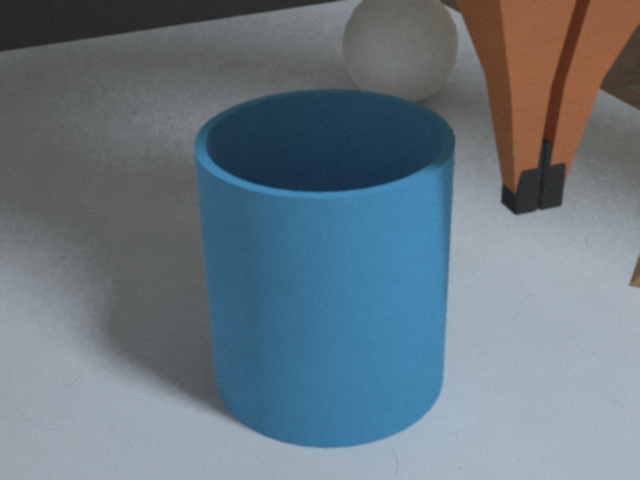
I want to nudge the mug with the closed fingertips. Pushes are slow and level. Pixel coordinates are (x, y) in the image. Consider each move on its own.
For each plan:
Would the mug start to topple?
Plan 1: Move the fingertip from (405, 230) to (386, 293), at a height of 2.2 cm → No
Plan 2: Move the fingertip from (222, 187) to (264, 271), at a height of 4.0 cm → No
